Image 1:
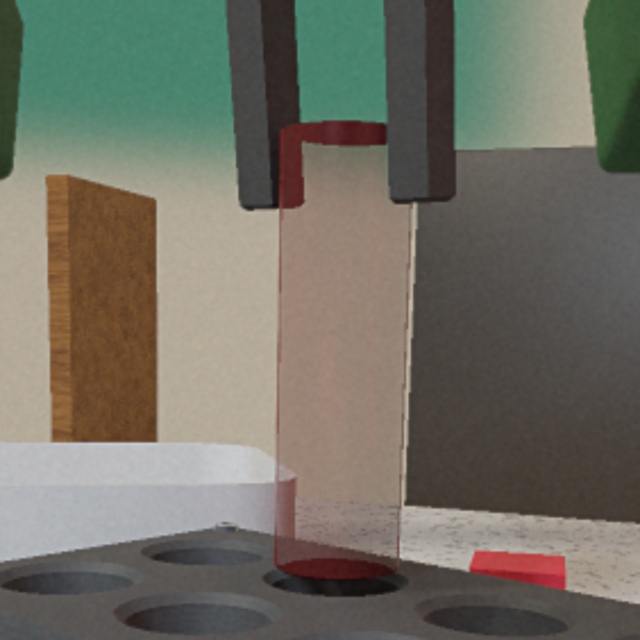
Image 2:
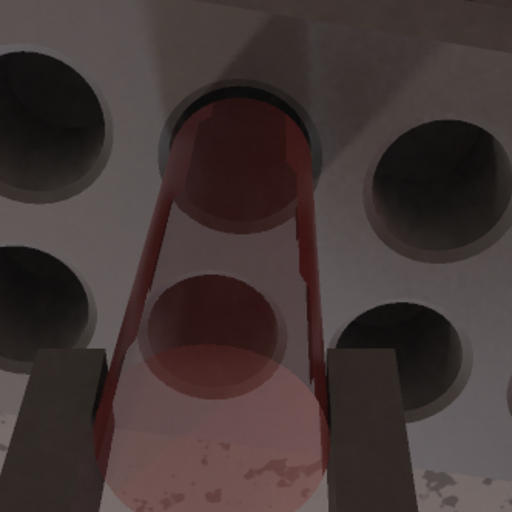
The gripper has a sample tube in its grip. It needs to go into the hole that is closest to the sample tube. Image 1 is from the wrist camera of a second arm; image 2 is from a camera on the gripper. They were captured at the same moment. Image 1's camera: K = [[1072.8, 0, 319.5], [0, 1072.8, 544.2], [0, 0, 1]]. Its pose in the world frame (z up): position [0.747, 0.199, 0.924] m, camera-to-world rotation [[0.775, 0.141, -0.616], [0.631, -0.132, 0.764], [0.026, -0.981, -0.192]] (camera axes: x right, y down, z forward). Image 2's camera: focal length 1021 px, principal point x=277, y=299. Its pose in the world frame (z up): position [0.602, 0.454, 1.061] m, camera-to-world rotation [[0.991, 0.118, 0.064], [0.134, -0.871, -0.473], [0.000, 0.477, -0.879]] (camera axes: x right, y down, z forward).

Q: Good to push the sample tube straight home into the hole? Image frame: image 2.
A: Yes. It's lined up and straight, so guide it straight in.
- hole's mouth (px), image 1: x=335, y=579
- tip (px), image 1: x=336, y=569
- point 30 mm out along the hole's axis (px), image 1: x=339, y=444
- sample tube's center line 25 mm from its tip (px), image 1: x=339, y=456
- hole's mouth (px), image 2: x=240, y=159
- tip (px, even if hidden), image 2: x=241, y=165
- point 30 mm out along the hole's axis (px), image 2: x=234, y=222
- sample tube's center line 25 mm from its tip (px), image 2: x=235, y=216
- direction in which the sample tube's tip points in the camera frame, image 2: [0.01, -0.47, 0.88]
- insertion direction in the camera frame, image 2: [0.00, -0.48, 0.88]
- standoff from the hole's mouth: 2.3 mm
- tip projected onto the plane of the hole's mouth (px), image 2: x=241, y=160
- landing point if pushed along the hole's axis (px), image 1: x=335, y=579
